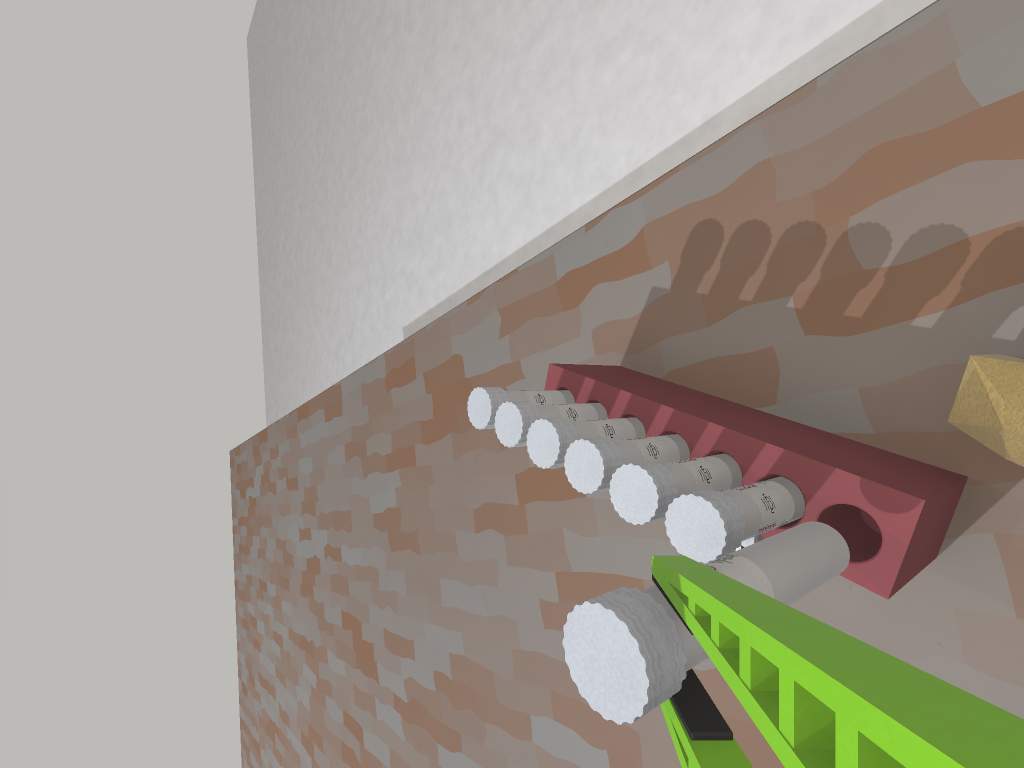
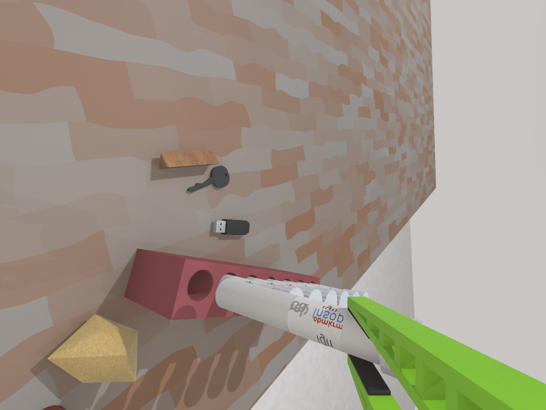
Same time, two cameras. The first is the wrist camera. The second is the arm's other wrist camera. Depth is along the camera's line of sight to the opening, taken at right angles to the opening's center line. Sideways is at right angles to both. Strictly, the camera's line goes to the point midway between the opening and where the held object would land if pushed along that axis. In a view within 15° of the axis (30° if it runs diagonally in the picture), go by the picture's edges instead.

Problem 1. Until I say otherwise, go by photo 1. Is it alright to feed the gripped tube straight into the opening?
Yes. It's lined up and straight, so guide it straight in.
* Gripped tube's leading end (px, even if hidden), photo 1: (820, 548)
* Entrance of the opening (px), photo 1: (847, 532)
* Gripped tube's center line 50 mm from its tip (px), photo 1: (744, 587)
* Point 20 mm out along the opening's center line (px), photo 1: (825, 544)
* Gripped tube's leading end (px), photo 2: (225, 292)
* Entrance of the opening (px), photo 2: (201, 285)
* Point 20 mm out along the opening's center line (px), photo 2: (220, 291)
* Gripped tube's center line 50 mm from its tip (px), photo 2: (293, 313)
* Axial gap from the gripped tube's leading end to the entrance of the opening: 24 mm
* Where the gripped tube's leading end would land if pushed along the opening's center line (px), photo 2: (201, 285)
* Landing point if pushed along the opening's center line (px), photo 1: (847, 534)
